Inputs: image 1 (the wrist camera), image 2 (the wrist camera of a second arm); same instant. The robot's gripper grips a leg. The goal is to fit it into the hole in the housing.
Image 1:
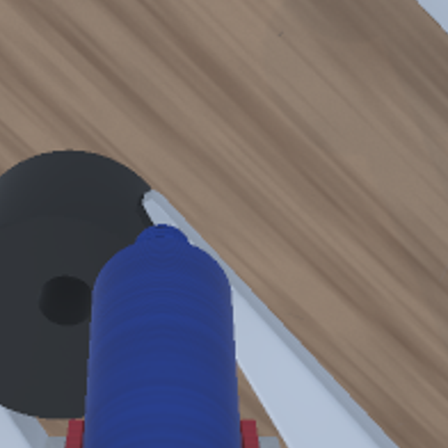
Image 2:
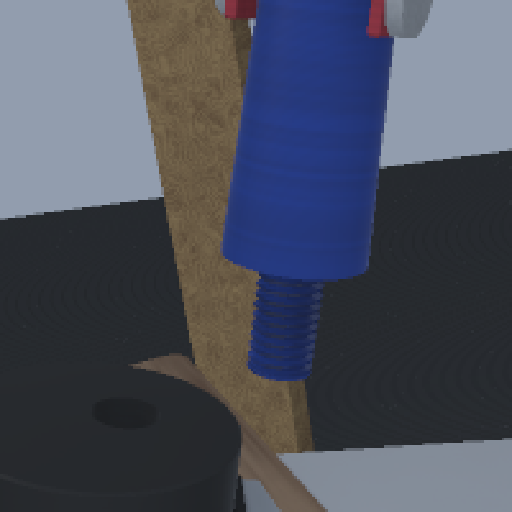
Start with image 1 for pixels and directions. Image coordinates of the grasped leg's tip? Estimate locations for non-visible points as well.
(162, 249)

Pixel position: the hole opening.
(66, 301)

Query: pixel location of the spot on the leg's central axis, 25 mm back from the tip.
(162, 327)

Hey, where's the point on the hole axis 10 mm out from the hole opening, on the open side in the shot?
(60, 330)

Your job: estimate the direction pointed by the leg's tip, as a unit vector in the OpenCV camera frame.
[0.00, -0.36, 0.93]

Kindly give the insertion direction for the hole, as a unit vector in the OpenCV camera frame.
[0.00, -0.36, 0.93]

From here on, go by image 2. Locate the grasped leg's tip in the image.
(278, 369)

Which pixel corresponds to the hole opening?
(125, 412)

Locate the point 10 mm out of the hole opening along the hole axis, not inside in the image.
(130, 351)

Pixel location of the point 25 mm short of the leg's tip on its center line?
(300, 208)

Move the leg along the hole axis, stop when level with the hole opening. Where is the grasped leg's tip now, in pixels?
(272, 414)

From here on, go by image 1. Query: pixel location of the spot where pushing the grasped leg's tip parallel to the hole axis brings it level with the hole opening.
(162, 230)

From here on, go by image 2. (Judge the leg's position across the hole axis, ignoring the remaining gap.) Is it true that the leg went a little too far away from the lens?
Yes

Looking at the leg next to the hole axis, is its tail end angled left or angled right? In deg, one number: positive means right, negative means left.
0
